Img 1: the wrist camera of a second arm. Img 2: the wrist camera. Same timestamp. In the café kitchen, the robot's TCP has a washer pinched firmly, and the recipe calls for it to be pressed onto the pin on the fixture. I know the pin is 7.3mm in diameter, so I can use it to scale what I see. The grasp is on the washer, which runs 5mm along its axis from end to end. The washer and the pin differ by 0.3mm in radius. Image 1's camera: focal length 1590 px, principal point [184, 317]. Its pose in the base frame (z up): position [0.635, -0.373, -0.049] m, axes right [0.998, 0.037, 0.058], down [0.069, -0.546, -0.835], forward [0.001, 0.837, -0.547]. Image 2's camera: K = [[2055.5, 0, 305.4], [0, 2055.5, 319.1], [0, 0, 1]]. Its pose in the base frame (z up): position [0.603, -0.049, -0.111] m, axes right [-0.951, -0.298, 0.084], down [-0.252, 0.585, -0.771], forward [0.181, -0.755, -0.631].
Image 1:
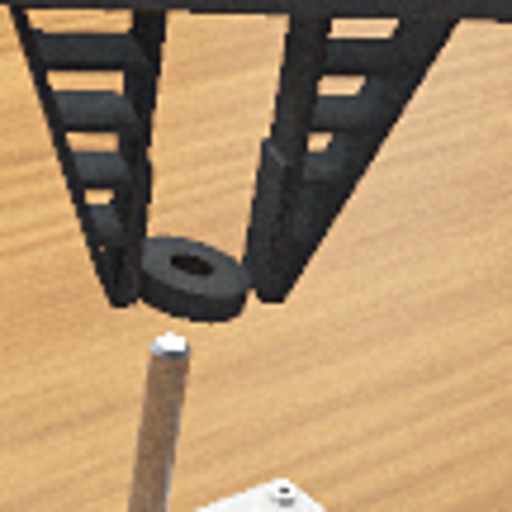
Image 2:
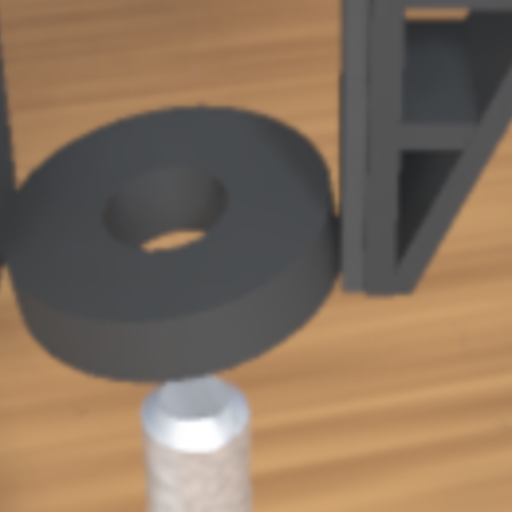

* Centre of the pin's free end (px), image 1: [171, 342]
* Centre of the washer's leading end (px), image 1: [183, 292]
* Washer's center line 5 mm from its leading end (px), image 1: [191, 266]
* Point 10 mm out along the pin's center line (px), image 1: [179, 291]
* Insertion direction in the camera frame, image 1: [-0.13, 0.86, 0.50]
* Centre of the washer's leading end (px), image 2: [180, 271]
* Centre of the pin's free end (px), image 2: [194, 398]
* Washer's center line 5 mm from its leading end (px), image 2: [166, 211]
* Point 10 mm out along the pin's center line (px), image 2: [188, 283]
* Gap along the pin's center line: 10.3 mm
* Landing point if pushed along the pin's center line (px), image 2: [187, 389]
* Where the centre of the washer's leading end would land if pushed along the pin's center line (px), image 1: [176, 344]

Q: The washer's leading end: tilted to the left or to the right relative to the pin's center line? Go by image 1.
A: Left

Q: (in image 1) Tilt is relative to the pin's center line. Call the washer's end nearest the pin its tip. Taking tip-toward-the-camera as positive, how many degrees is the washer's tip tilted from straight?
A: 3.7 degrees

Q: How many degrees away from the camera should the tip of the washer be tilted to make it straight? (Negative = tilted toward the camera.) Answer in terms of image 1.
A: 3.7°
